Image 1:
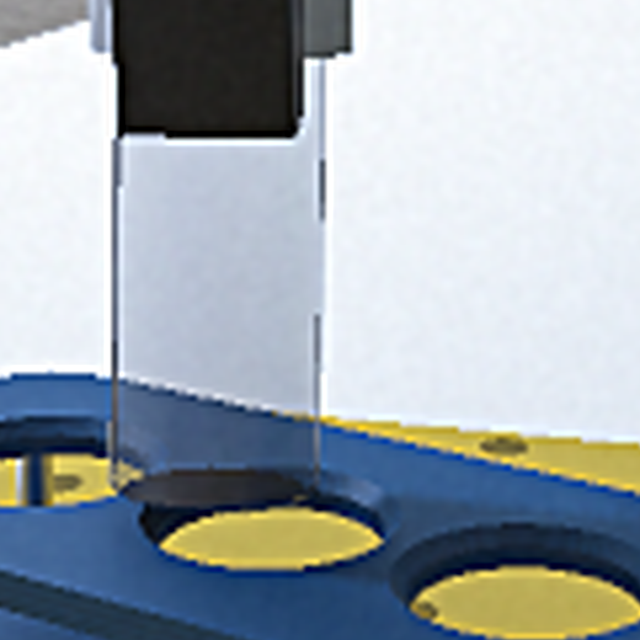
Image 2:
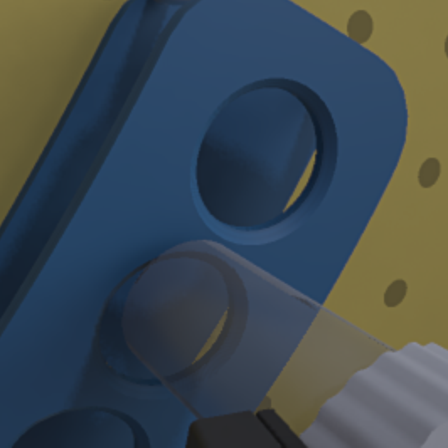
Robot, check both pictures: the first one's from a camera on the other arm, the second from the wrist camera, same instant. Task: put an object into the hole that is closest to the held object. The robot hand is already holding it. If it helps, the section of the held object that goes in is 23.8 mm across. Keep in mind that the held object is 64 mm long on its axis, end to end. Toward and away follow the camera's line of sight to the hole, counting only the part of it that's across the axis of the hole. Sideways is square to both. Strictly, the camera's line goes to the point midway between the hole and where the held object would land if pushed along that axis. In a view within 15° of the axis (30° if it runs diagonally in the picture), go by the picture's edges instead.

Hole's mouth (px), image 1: (271,514)
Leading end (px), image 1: (215,490)
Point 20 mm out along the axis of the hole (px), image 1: (268,348)
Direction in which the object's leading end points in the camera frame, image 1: [-0.02, 1.00, 0.09]
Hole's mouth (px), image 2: (172,328)
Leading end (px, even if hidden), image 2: (182,302)
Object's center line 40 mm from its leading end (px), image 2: (323,414)
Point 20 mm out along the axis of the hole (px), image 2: (215,382)
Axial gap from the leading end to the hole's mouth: 0.28 cm
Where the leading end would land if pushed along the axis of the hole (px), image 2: (176,296)
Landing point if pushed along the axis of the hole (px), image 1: (215,513)

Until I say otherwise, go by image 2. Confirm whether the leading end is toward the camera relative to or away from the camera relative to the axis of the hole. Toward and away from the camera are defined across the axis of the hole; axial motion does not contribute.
Toward

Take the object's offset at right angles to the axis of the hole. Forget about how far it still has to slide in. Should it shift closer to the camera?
No

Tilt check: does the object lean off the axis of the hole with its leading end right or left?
Left

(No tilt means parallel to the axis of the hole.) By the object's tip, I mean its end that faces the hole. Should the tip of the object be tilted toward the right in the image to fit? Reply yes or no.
yes

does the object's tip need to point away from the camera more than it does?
yes

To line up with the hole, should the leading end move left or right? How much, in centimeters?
Left, 0.42 cm
